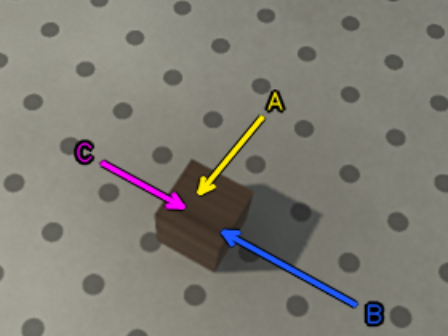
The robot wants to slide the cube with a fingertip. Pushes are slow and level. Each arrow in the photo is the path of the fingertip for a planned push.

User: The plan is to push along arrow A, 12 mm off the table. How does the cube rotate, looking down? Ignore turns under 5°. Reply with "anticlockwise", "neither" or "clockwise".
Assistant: anticlockwise
